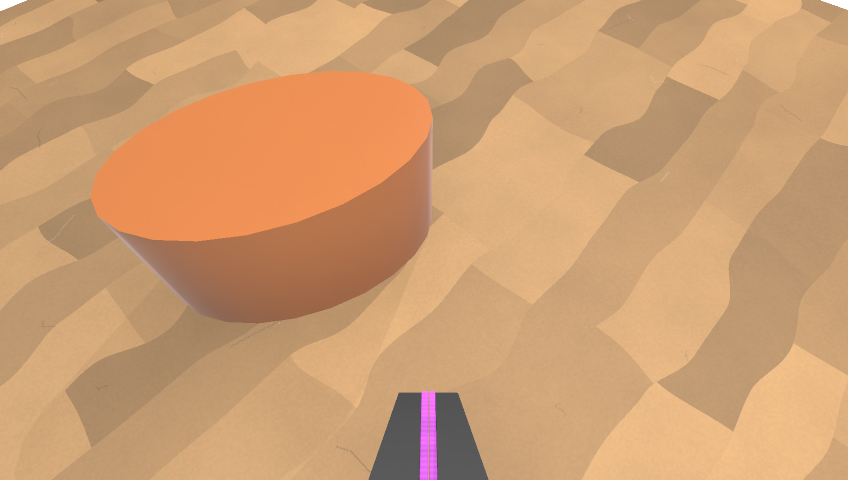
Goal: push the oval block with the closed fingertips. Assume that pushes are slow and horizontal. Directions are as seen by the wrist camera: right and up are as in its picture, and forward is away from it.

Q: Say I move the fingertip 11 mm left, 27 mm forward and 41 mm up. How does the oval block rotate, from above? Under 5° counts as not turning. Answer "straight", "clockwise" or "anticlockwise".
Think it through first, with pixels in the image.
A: The push goes from (428, 399) to (390, 227).
In the image, it goes mostly up.
The center of mass is at (293, 199). Projected to the push's height, it's at (304, 228).
The push's line passes right of the center of mass.
Pushing up, right of the center of mass, turns it counterclockwise.
Answer: anticlockwise
